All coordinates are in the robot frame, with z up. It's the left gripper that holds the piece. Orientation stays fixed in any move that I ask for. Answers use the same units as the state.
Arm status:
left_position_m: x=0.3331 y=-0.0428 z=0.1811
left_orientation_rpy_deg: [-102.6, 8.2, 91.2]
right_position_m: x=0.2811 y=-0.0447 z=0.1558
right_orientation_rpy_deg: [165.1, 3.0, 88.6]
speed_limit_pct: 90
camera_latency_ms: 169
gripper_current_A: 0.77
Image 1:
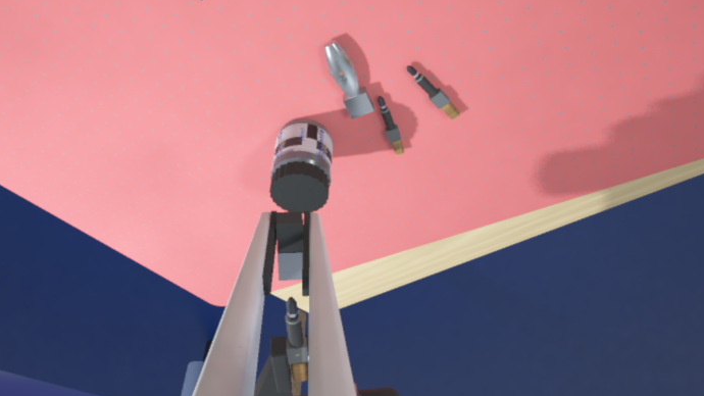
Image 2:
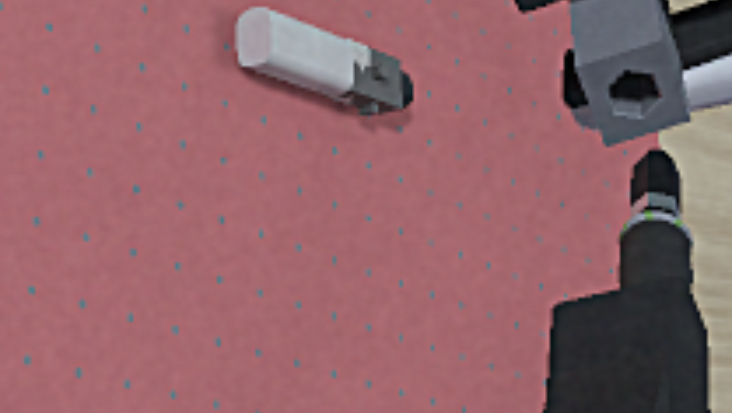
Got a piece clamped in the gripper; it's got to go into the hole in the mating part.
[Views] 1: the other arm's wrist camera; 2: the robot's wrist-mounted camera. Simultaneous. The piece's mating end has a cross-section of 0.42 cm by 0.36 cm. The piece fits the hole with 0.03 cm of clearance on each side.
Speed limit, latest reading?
90%
